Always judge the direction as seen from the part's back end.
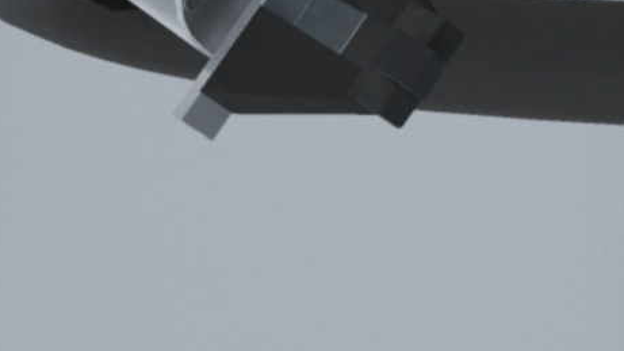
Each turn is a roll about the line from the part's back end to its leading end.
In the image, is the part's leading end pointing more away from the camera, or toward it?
toward
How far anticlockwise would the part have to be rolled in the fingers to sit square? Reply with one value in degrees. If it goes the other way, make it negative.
1
